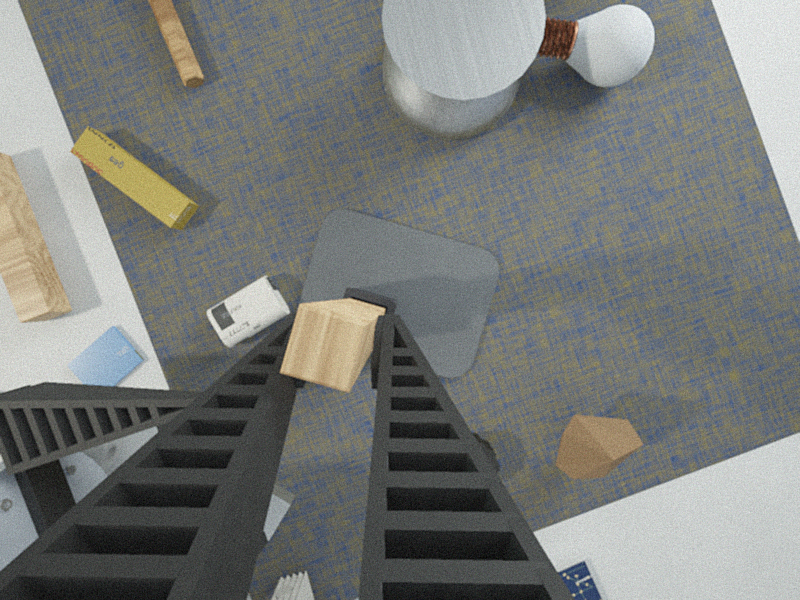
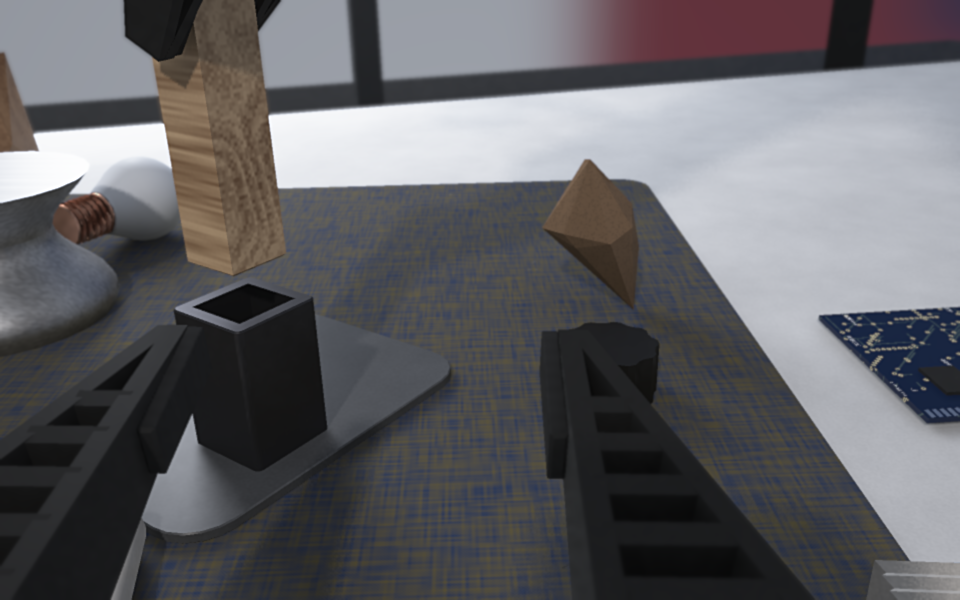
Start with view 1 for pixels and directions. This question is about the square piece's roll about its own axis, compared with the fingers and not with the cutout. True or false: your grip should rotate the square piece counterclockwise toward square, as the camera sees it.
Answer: True

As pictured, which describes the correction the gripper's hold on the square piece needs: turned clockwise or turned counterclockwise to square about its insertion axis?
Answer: It needs to be turned counterclockwise.
